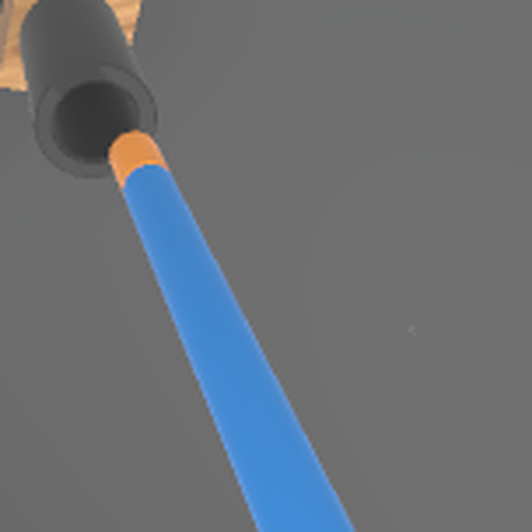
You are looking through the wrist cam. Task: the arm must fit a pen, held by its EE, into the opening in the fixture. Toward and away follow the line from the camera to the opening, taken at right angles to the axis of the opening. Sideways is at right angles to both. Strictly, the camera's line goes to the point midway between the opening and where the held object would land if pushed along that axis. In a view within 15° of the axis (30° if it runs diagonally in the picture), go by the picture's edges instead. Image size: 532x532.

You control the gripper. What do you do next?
Move the pen 4.1 mm left and 4.0 mm to the near side. Then slide it straight in.
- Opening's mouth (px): (95, 122)
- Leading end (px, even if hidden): (132, 152)
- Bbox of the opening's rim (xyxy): [54, 83, 136, 160]
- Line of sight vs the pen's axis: 23 deg
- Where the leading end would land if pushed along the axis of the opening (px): (126, 136)
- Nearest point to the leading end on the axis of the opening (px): (100, 138)
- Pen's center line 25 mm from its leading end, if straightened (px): (157, 221)
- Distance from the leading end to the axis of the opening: 5.7 mm
